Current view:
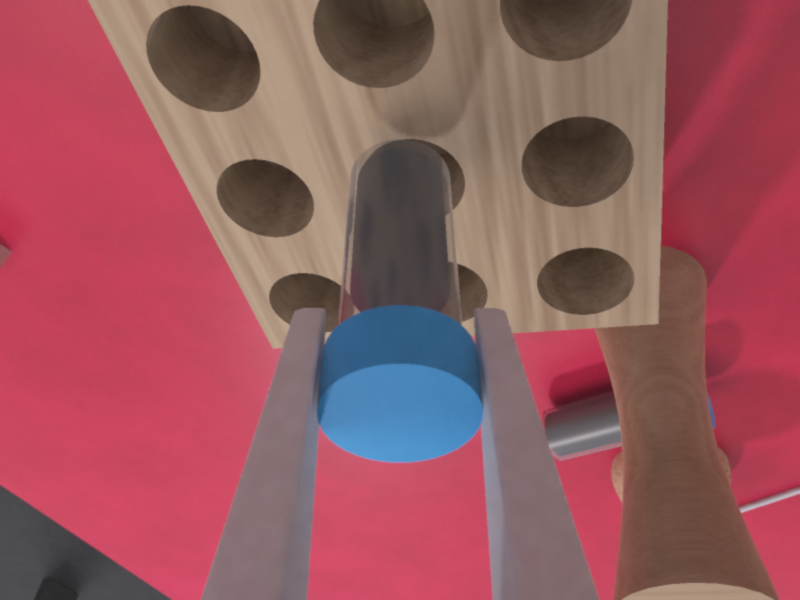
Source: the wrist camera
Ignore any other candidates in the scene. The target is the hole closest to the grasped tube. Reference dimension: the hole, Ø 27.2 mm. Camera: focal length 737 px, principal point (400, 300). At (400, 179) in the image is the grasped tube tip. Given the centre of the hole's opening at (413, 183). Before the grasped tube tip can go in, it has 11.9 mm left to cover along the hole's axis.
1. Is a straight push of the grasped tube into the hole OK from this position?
Not yet. Swing the grasped tube's tail end 6° left and 2° away from the camera, pivoting on its tip. Shift the grasped tube 3.4 mm right and 9.5 mm away from the camera. Then push it straight in.
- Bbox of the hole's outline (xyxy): [362, 138, 465, 222]
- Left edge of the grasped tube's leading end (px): (355, 174)
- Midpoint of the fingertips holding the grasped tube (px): (400, 315)
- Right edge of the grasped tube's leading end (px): (444, 184)
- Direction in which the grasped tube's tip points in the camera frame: [0.00, -0.71, 0.71]
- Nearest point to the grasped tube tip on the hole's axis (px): (408, 212)
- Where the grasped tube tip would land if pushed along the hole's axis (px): (405, 150)
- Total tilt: 7°
